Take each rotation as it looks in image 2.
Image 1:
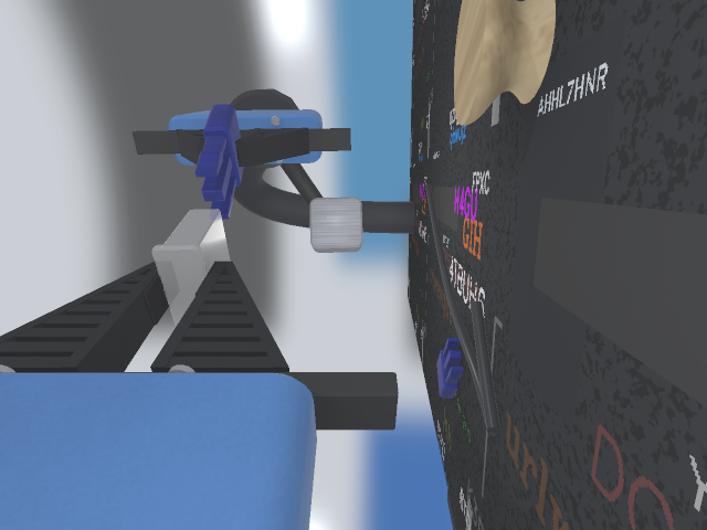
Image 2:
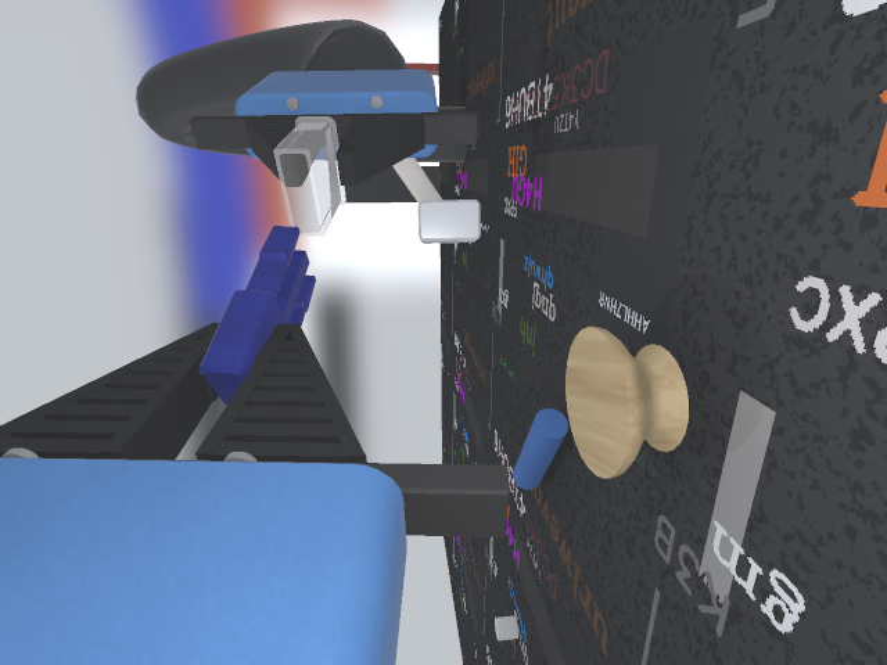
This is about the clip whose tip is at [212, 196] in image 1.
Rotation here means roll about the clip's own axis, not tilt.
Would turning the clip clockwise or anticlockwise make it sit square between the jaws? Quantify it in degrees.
0.3° clockwise
